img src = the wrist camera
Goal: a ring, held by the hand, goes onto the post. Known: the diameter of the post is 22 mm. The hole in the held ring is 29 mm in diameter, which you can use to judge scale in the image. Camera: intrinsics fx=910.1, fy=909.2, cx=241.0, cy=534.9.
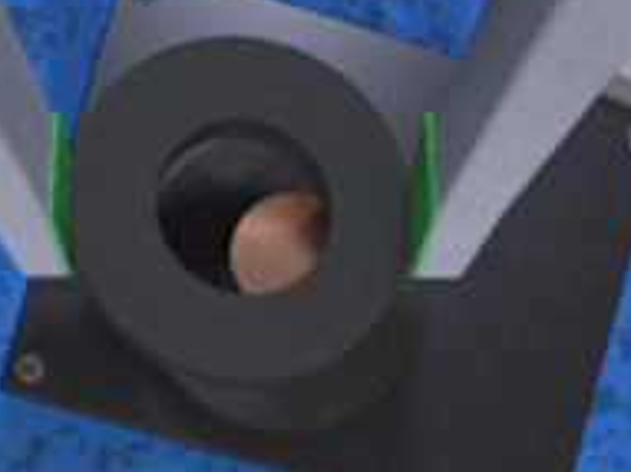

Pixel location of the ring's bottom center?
(239, 222)

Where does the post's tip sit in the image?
(294, 255)

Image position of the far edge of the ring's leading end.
(277, 66)

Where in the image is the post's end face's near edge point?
(279, 316)

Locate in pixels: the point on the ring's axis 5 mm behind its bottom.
(243, 210)

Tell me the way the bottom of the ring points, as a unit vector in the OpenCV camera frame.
[-0.13, 0.05, 0.99]

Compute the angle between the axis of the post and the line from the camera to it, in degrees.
20

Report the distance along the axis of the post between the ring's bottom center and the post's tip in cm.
0.53 cm

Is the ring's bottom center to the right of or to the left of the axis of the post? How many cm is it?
1.06 cm left

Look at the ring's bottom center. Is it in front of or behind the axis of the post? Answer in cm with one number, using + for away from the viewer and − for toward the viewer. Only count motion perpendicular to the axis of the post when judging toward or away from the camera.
0.13

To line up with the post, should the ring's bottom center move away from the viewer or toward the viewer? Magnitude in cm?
0.13 cm toward

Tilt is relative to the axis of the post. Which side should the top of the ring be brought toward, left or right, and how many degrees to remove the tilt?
Left, 4°

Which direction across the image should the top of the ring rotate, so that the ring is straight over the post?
Left

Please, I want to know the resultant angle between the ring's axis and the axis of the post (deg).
5
